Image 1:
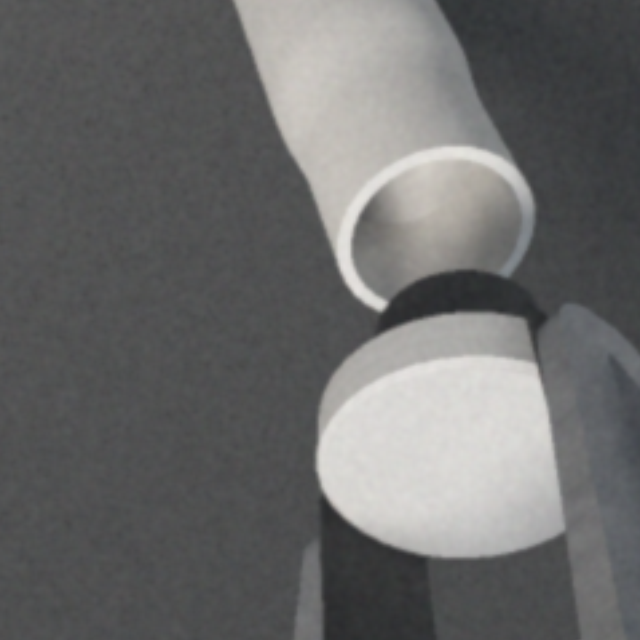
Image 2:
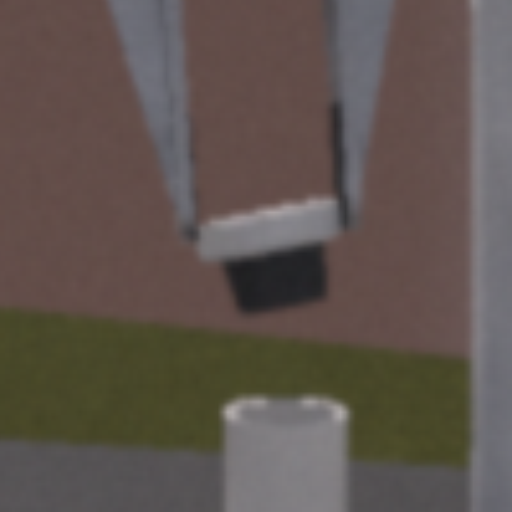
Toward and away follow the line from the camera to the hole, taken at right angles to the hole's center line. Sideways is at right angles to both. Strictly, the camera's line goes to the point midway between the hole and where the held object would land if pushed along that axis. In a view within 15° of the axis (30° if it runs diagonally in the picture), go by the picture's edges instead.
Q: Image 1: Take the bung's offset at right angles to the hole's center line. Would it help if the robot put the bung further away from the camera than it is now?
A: Yes

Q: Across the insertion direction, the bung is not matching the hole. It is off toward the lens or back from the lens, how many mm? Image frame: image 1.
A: Toward the lens, 5 mm.

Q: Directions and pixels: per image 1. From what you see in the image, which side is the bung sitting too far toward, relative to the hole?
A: The left

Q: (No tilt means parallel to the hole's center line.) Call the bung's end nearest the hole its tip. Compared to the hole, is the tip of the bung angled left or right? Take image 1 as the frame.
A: Right.

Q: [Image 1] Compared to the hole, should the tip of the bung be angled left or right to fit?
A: Left.
